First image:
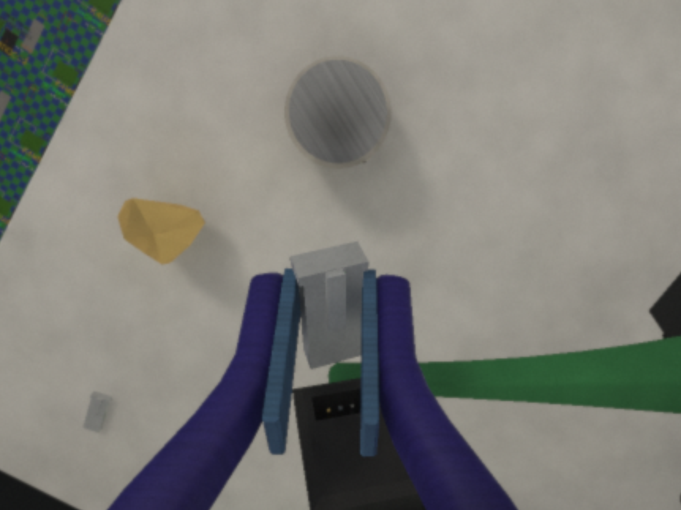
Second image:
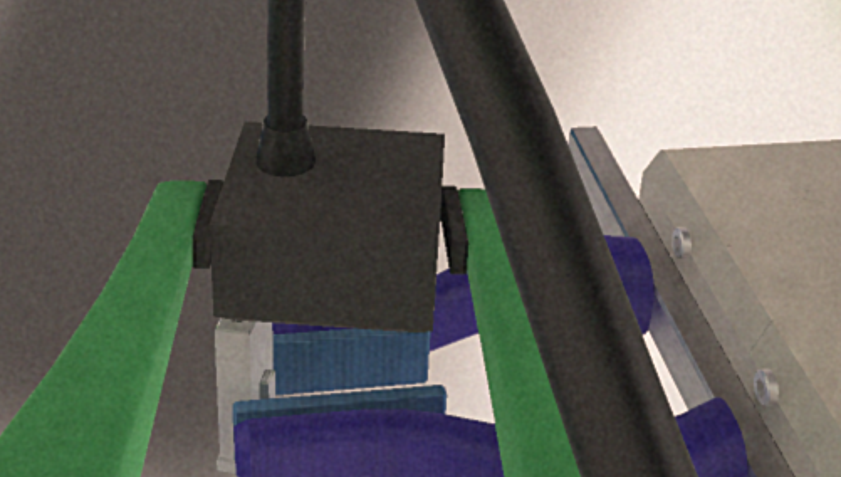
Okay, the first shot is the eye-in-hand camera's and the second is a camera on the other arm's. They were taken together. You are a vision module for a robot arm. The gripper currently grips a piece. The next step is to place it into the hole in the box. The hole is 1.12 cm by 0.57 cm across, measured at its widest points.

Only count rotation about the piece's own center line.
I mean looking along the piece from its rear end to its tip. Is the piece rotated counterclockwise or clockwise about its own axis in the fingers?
Counterclockwise

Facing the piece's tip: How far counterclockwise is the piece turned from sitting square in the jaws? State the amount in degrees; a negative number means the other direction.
-20

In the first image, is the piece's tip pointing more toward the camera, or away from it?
Away
